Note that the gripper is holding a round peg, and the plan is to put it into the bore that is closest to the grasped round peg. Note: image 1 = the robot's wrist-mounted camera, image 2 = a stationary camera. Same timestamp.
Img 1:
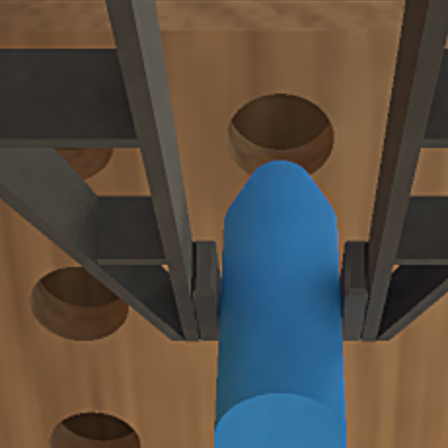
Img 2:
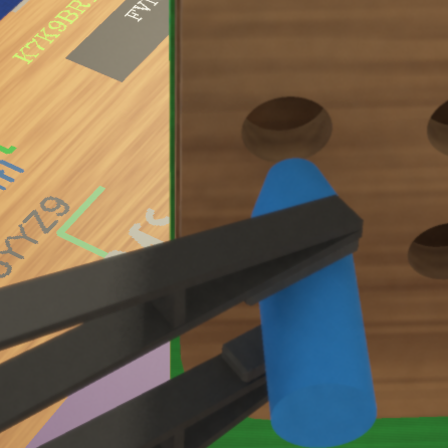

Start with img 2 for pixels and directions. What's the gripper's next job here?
It's lined up and straight, so slide it straight in.
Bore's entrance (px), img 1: [280, 139]
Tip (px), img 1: [280, 186]
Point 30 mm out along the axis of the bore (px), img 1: [280, 306]
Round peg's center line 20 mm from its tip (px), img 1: [280, 302]
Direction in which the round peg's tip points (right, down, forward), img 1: [0.00, -0.65, 0.76]
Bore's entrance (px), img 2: [286, 130]
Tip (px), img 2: [293, 177]
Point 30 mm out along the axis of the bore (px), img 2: [307, 293]
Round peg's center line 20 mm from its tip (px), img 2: [307, 289]
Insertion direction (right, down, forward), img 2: [-0.02, -0.71, 0.71]
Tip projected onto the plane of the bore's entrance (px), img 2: [287, 130]
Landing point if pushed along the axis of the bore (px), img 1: [280, 139]
